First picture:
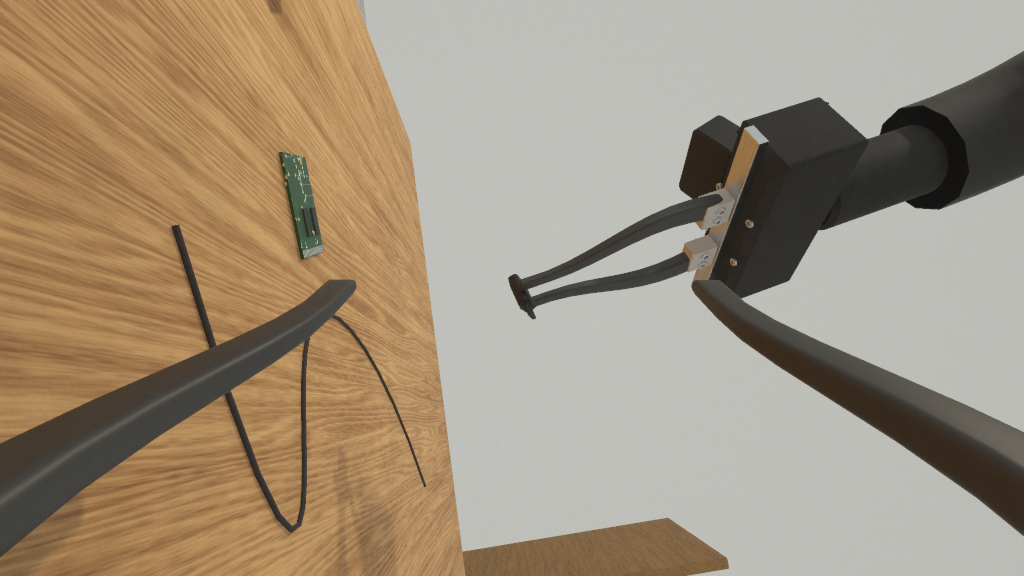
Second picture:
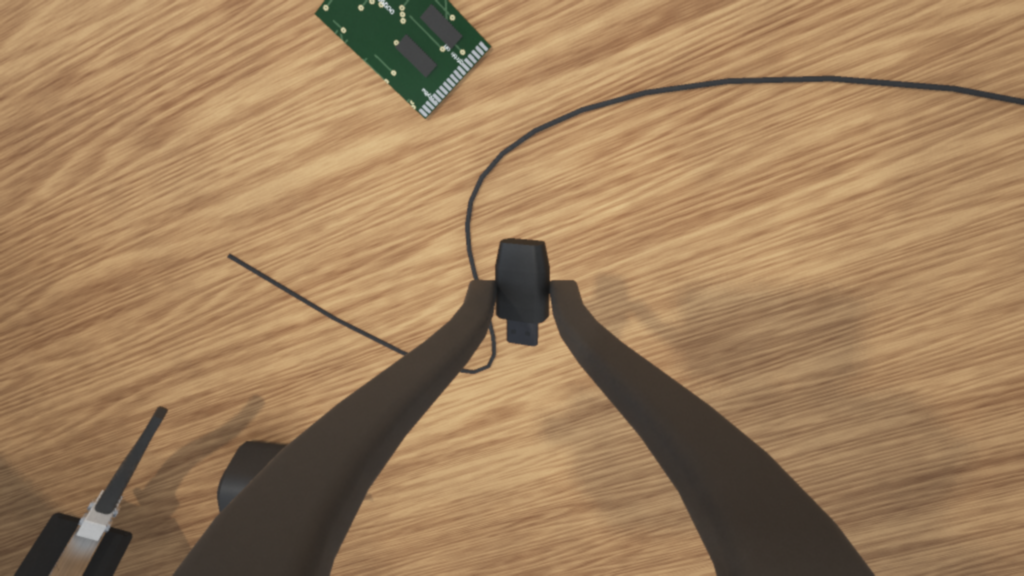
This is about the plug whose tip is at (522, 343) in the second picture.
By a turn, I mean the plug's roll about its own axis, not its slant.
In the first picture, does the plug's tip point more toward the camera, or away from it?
Toward
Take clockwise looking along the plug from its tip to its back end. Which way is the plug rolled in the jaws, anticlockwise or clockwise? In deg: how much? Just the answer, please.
Anticlockwise, 21.0°
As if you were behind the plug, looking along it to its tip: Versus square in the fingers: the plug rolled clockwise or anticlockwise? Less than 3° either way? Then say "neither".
Clockwise
